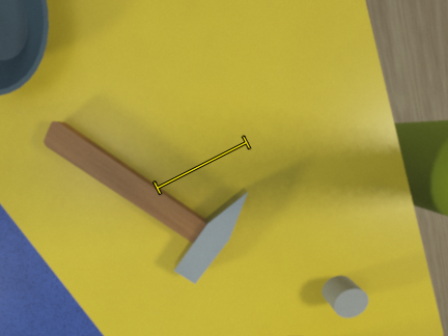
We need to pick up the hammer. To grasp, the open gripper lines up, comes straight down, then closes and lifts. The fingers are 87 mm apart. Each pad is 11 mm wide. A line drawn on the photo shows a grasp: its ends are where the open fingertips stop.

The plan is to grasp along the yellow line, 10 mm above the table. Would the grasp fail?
Yes.
